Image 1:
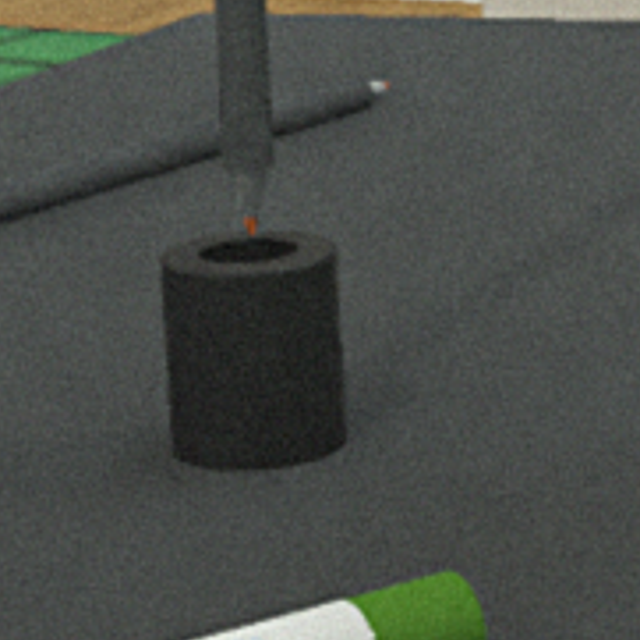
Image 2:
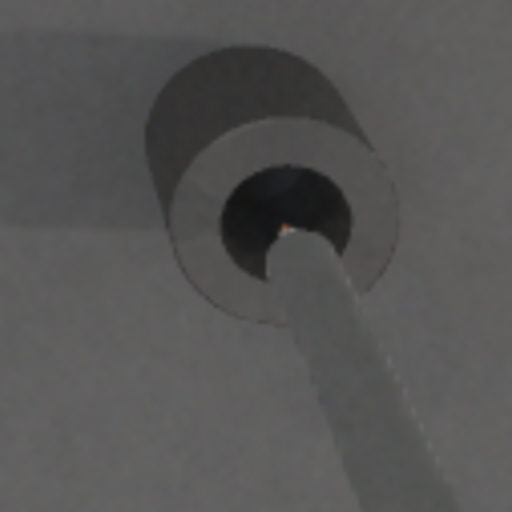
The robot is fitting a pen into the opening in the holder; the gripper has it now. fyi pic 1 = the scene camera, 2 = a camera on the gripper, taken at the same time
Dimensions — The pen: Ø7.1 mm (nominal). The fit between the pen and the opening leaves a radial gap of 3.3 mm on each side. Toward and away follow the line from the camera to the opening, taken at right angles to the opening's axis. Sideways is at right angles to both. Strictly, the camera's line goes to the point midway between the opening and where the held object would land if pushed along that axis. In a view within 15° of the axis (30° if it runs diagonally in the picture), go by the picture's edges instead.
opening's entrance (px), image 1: (247, 250)
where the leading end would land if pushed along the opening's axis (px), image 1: (252, 250)
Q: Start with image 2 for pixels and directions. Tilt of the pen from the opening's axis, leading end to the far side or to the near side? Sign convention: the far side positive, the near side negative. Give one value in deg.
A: 1
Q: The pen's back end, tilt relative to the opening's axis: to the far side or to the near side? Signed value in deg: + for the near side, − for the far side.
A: 1
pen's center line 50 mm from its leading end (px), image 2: (390, 462)
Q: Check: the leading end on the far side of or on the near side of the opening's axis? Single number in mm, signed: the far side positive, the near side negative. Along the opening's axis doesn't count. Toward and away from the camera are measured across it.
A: -0.7
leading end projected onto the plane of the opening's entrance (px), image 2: (281, 221)
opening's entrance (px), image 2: (286, 225)
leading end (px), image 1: (251, 234)
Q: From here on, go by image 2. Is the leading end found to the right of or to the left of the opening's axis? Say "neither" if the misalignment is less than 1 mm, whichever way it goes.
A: neither
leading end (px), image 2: (285, 228)
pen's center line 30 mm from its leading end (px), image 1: (241, 14)
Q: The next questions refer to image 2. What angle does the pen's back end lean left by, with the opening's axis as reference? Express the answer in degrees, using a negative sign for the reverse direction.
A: -1
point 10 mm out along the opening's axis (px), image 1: (243, 177)
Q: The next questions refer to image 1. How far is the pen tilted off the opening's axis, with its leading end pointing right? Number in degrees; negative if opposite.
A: -1
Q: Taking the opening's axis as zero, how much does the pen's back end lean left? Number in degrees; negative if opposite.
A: -1
